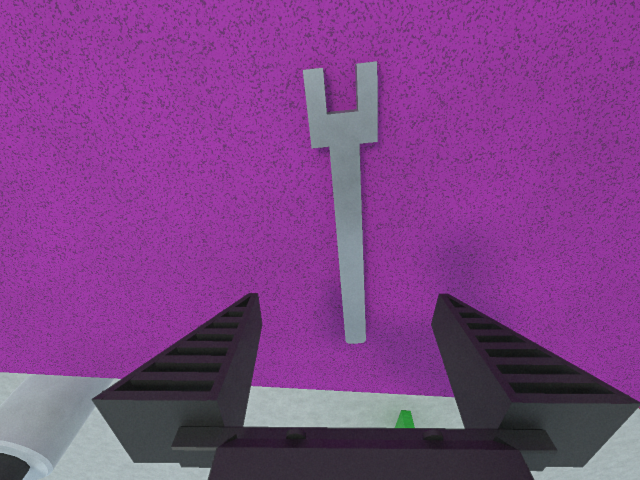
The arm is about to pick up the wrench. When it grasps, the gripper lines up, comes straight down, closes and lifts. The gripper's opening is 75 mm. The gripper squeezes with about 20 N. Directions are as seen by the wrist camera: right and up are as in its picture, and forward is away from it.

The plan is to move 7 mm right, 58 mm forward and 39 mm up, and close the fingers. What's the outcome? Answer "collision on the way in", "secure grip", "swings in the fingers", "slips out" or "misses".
secure grip
